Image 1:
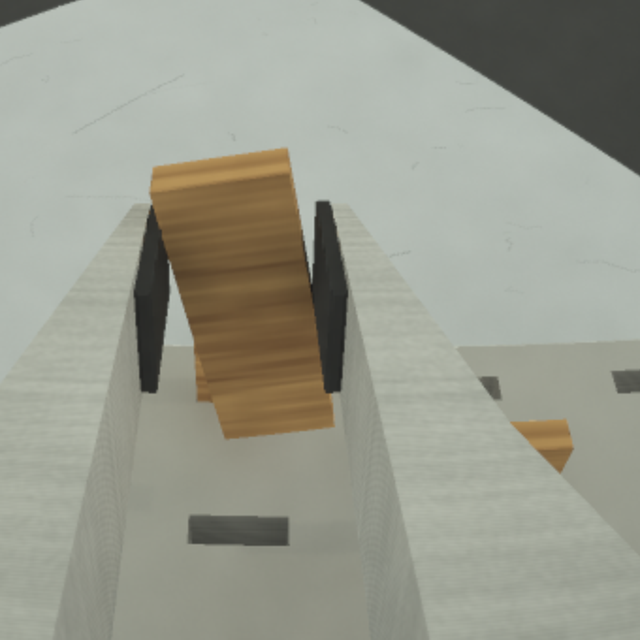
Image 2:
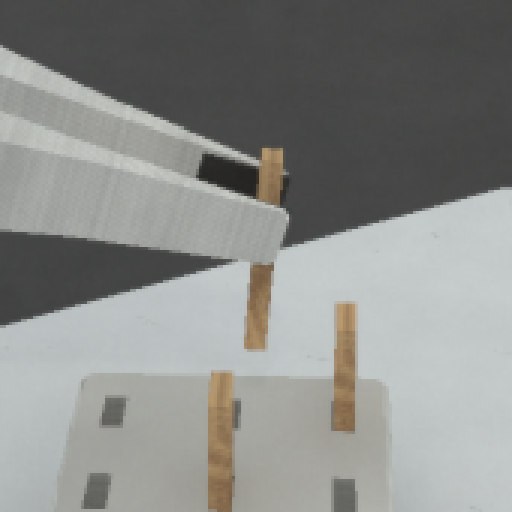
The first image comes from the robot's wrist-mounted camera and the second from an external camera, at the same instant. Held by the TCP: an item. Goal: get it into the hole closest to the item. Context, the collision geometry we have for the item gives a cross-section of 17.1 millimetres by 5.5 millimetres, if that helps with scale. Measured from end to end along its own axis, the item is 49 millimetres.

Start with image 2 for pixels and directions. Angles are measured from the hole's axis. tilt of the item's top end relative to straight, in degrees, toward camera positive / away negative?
-10°
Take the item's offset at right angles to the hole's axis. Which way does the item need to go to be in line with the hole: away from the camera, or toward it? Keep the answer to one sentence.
It needs to go away from the camera.
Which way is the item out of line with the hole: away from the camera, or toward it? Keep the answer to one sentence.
It is out of line toward the camera.
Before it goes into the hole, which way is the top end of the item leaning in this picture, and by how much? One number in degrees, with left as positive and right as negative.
-5°
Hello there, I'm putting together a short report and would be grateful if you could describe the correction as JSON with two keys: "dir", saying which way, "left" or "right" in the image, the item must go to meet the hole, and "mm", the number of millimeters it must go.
{"dir": "left", "mm": 6.8}
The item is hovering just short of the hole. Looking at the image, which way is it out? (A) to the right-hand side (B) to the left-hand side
A
